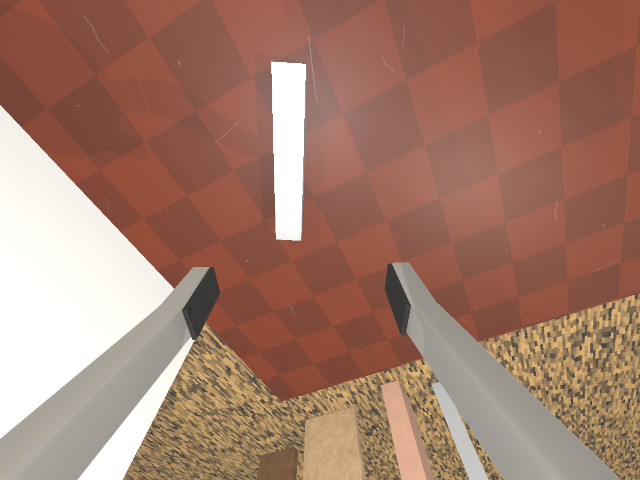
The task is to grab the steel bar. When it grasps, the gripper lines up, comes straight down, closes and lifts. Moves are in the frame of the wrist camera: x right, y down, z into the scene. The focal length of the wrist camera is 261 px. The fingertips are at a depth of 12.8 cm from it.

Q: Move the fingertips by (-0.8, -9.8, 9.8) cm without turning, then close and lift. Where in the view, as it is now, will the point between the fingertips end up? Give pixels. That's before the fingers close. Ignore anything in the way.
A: (300, 148)

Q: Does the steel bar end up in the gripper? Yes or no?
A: Yes

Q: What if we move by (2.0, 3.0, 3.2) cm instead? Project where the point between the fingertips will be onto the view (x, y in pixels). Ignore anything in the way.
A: (337, 318)

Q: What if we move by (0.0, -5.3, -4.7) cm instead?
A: (291, 132)

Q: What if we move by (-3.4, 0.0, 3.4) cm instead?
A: (250, 271)

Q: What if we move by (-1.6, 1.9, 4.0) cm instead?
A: (281, 297)

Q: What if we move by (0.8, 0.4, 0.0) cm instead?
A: (317, 285)

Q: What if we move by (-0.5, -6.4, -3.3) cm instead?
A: (282, 116)

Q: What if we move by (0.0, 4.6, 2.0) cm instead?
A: (304, 353)

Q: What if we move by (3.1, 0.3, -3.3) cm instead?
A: (380, 299)
